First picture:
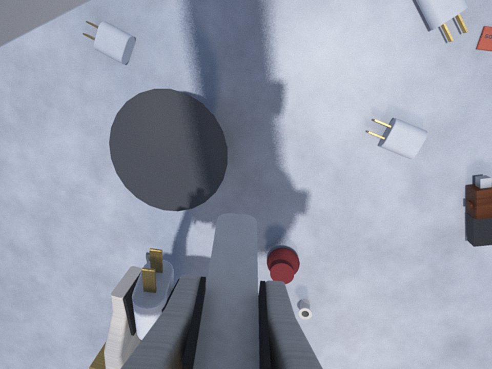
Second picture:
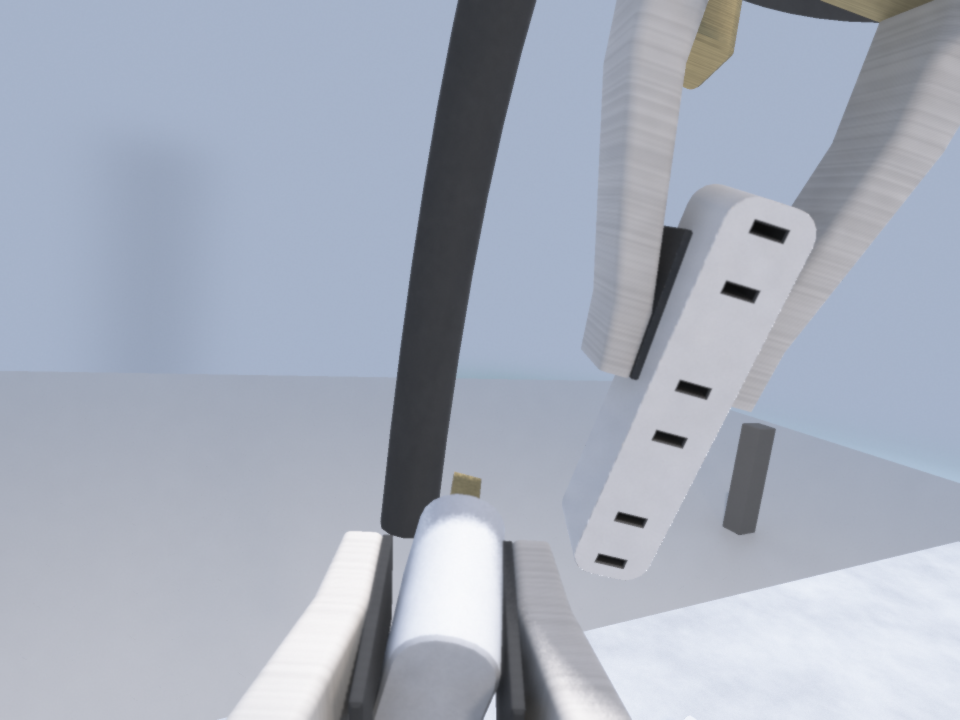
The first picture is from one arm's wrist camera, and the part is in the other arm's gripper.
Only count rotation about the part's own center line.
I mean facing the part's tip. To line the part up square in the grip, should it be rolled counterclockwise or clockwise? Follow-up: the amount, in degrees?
11.6° clockwise
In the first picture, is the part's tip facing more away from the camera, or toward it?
Toward
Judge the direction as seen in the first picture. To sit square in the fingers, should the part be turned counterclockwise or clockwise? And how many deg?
11.6° clockwise
